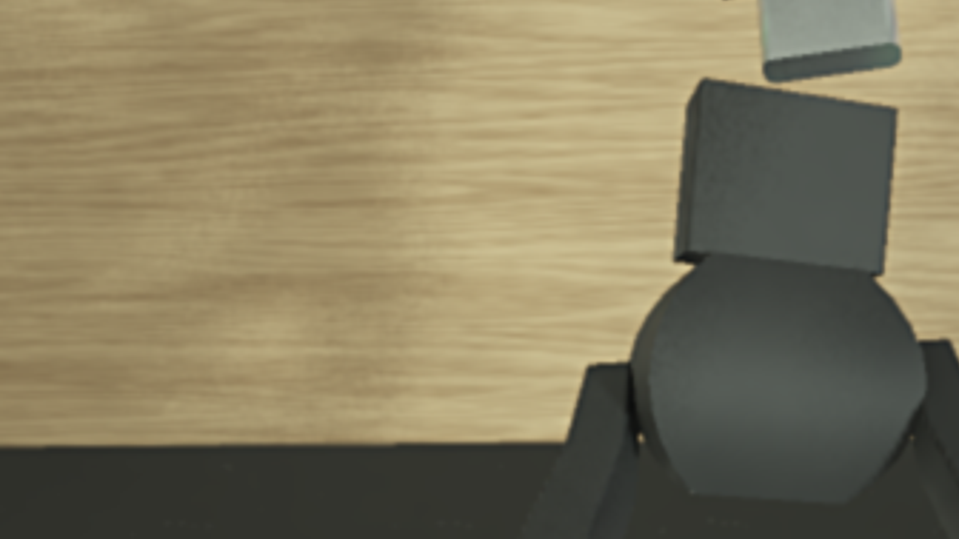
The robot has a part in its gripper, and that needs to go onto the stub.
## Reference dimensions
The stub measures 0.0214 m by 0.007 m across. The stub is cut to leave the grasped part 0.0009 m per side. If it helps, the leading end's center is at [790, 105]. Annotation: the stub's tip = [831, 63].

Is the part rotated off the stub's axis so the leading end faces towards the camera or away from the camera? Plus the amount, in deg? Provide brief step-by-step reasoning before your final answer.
If it were straight, the part would be seen about 60° from end-on
It's seen about 74° from end-on
Its back end leans 74 - 60 = 14° away from the camera, so its leading end points towards the camera
Answer: towards, 14°
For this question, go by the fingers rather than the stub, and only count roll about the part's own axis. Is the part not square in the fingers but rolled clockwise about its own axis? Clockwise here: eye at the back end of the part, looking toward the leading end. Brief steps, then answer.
Across its leading end, its midline runs from [692, 90] to [883, 120]
Square in the fingers, that would run from [691, 97] to [888, 114]
So it's rolled about 13° clockwise
Answer: yes
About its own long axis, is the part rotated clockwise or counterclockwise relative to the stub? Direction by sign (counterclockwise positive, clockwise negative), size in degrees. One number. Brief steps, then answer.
Across its leading end, its midline runs from [692, 90] to [883, 120]
Matched to the stub, that would run from [693, 101] to [889, 110]
So it's rolled about 21° clockwise
Answer: -21
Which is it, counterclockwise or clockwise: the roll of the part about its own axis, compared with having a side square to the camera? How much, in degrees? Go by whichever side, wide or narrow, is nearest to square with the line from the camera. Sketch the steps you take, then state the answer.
Across its leading end, its midline runs from [692, 90] to [883, 120]
Square to the camera, that would run from [691, 96] to [888, 114]
So it's rolled about 13° clockwise
Answer: clockwise, 13°
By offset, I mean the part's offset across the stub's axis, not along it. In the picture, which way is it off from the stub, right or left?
left
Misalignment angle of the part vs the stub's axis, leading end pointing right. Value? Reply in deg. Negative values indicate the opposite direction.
+10
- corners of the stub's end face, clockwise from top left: [759, 61], [901, 40], [902, 66], [766, 85]
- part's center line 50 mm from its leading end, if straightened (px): [816, 423]
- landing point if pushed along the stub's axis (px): [787, 69]
